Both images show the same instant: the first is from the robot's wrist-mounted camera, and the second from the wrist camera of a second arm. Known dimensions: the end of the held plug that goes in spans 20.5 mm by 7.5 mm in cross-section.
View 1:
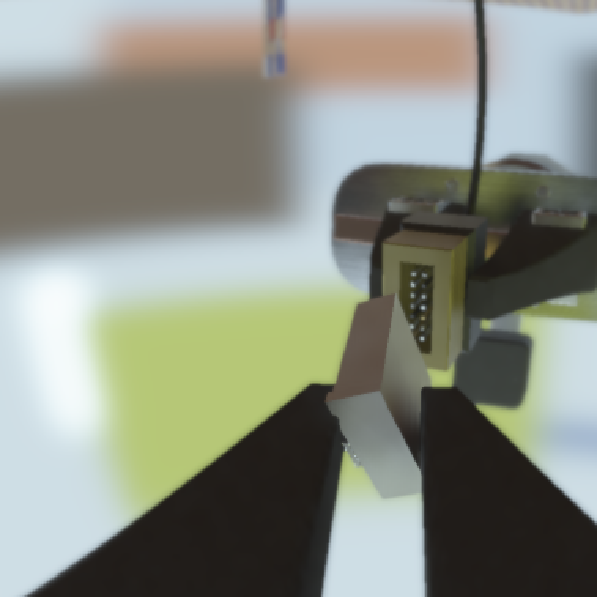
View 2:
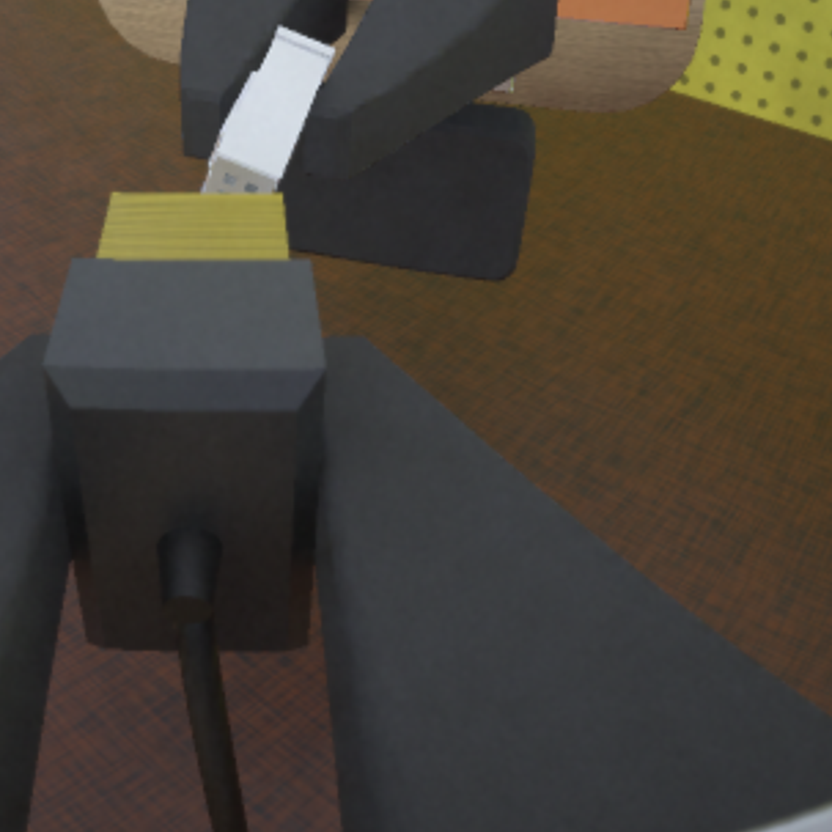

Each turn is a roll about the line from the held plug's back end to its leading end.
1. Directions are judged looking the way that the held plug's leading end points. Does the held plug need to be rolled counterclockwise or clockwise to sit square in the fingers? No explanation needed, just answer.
Clockwise
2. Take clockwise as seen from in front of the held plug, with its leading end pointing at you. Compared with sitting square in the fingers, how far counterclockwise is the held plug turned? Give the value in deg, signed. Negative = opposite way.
-20.1
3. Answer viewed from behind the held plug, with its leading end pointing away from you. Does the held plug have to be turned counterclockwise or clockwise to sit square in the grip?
Clockwise
